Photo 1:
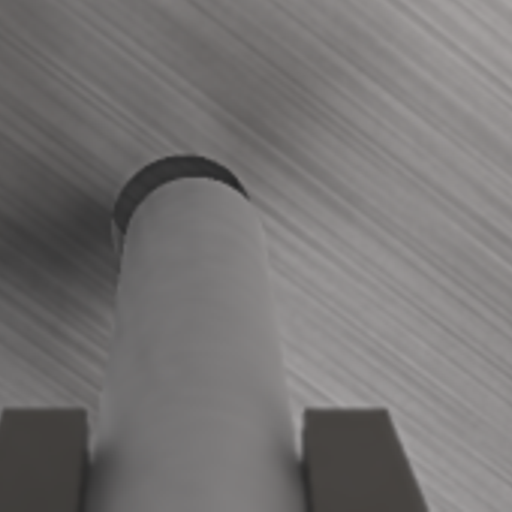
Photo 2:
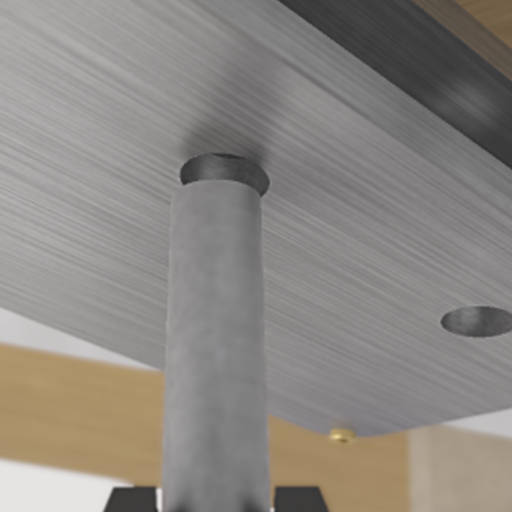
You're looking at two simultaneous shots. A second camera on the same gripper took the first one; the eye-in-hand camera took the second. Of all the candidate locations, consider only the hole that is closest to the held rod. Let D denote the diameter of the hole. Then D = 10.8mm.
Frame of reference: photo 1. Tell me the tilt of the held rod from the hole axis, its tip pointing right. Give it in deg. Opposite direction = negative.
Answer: 5
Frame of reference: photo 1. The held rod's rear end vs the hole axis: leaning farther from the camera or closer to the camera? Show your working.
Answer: If it were straight, the held rod would be seen about 24° from end-on
It's seen about 18° from end-on
Its rear end leans 24 - 18 = 6° closer to the camera, so its tip points farther from the camera
Answer: Closer
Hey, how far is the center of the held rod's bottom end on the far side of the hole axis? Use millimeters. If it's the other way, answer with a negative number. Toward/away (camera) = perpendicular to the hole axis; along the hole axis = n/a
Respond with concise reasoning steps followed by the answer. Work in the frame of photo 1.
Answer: Photo 1: tip at (195, 247), hole at (182, 223)
Photo 2: tip at (216, 201), hole at (224, 180)
Let g be the gap along the axis, d the offset away from photo 1's camera, and s the offset to the right in photo 1
s ≈ 0.5 mm
In photo 1 it looks 1.9 mm out along the axis: 0.4 g + 0.92 d = 1.9
In photo 2 it looks 2.5 mm out along the axis: 0.83 g - 0.53 d + 0.18 s = 2.5
Solving: g = 3.3 mm, d = 0.6 mm
Answer: 0.6
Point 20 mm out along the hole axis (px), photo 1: (217, 352)
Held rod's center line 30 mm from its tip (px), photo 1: (195, 434)
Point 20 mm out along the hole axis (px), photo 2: (202, 338)
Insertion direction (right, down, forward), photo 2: [0.12, -0.80, 0.59]
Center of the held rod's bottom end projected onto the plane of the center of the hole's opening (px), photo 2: (219, 177)
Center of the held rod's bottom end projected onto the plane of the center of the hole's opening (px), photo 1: (190, 229)
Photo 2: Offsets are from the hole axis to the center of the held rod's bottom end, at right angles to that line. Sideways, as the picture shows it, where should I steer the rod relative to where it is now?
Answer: Further right
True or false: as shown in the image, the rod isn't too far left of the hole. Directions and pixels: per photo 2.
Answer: False
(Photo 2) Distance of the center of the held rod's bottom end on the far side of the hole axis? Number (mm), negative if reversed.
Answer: -0.4
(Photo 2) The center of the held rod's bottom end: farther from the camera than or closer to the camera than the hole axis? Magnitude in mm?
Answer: Closer, 0.4 mm
